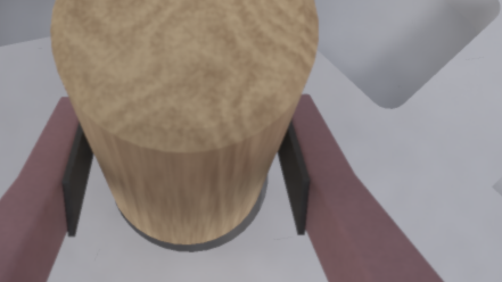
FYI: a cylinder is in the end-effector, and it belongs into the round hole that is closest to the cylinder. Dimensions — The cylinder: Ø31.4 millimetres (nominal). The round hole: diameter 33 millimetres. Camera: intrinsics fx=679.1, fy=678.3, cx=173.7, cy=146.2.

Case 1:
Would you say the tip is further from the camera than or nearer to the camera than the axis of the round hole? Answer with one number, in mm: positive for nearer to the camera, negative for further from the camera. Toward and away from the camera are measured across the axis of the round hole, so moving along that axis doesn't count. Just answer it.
+0.1

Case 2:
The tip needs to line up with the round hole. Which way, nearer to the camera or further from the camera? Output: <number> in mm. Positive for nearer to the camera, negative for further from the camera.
-0.1

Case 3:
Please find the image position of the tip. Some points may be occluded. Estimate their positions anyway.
[185, 169]

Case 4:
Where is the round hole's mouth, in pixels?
[189, 173]

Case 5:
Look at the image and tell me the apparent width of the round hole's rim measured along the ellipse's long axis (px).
157 px

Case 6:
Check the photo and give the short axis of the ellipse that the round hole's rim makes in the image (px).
151 px

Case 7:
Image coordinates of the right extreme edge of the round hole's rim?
[267, 173]

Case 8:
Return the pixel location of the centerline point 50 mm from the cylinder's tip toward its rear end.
[184, 69]

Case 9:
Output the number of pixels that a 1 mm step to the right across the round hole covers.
4.8

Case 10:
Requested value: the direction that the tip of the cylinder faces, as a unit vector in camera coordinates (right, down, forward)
[0.02, 0.30, 0.95]

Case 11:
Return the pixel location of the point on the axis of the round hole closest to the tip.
[189, 169]

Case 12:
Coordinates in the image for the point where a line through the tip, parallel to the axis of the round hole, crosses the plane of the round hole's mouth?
[185, 173]
